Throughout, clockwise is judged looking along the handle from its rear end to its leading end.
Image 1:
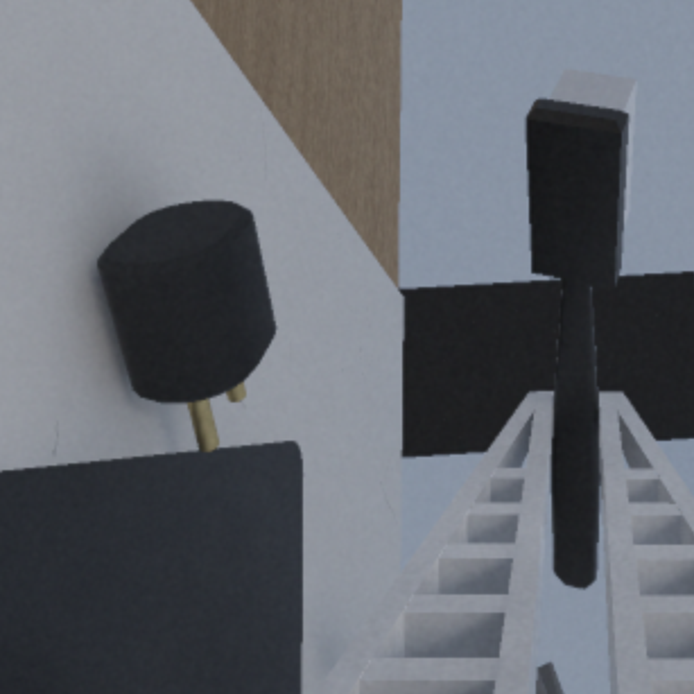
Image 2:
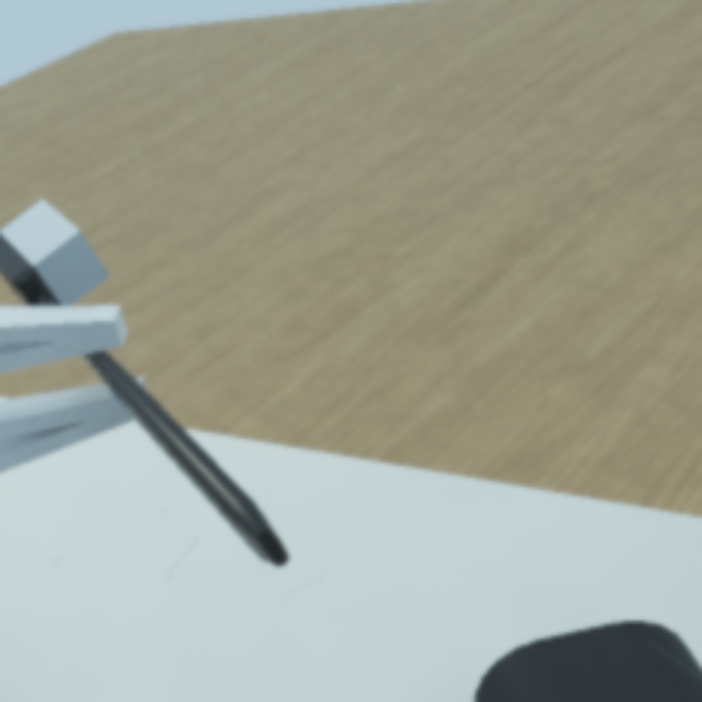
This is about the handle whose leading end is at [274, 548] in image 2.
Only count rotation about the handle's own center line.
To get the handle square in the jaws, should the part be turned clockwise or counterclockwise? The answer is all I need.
counterclockwise
